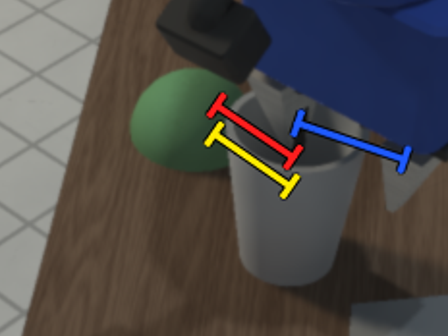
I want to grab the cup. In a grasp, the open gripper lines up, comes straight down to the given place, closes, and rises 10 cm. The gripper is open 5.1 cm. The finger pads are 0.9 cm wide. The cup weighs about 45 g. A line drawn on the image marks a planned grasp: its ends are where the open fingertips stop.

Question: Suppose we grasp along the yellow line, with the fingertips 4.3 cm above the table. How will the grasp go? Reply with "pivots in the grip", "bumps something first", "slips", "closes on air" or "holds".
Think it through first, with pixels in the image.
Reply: Open fingertips: (214, 133) and (290, 186)
Way in: clear.
The fingers overlap it by 3.5 cm from their tips.
Width at the pads: 0.7 cm
Once gripped, the pads press on it head-on.
Weight: about 45 g
Center of mass: (291, 194), 2.8 cm horizontally from the middle of where it's gripped
The pads can hold that.
Answer: holds
